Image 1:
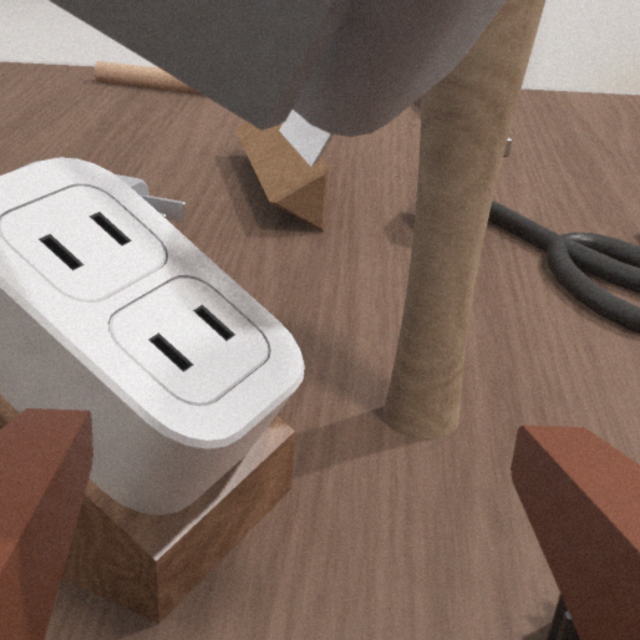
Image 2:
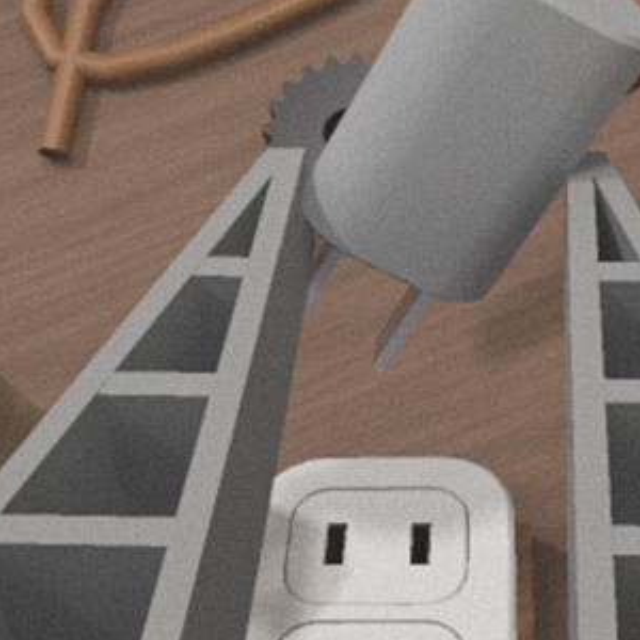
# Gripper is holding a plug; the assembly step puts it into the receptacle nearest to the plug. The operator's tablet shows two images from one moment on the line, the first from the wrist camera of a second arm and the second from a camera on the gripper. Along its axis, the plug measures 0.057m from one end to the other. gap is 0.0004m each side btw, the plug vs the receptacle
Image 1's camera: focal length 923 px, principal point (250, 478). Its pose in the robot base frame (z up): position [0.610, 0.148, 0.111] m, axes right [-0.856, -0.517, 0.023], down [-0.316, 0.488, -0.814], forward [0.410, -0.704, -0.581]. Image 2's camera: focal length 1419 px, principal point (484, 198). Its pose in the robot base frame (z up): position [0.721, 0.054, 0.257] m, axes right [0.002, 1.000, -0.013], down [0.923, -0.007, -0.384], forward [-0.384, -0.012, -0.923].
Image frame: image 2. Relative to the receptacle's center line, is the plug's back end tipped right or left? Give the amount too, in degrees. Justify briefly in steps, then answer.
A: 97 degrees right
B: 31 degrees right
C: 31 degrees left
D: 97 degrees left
Tip at (335, 337)
50 mm back along its center line: (529, 29)
If it were straight, that would be at (299, 4)
The difference has a component of 230.7 px right
At about 8.87 px/mm, that's 230.7 / 8.87 = 26.0 mm
Its back end leans asin(26.0 / 50) = 31° that way, so its tip points left
Final answer: B
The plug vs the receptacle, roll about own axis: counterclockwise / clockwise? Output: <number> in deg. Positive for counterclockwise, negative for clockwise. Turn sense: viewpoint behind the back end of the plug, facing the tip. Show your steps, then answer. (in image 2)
Across its tip, its midline runs from (286, 315) to (383, 359)
Matched to the receptacle, that would run from (285, 316) to (383, 358)
So it's rolled about 2° clockwise
Final answer: -2
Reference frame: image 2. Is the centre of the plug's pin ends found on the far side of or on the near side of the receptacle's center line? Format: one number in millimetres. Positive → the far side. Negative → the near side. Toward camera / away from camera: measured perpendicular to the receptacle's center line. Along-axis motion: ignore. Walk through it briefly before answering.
Image 2: tip at (335, 337), receptacle at (378, 543)
Image 1: tip at (331, 120), receptacle at (193, 337)
Let g be the gap along the axis, d the offset away from image 2's camera, and s the offset to the right in image 2
s ≈ -3.1 mm
In image 2 it looks 26.8 mm out along the axis: 0.62 g + 0.78 d + 0.01 s = 26.8
In image 1 it looks 34.4 mm out along the axis: 0.77 g - 0.09 d - 0.63 s = 34.4
Solving: g = 42.2 mm, d = 0.8 mm
Final answer: 0.8
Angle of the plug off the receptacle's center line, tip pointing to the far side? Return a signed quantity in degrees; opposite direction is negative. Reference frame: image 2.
-3
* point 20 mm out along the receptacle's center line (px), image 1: (246, 248)
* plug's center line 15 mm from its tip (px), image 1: (368, 55)
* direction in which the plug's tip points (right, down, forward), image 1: [-0.21, 0.14, 0.97]
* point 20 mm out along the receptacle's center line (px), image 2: (369, 452)
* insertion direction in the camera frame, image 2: [0.01, 0.79, 0.62]
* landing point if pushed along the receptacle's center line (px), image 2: (357, 543)
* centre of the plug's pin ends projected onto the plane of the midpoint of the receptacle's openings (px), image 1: (204, 330)
